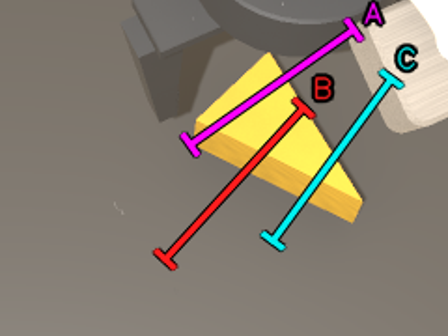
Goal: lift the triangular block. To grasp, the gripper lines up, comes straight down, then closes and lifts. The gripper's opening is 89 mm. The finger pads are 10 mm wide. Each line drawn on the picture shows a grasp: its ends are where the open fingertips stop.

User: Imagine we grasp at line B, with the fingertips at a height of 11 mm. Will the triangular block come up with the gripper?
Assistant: Yes.
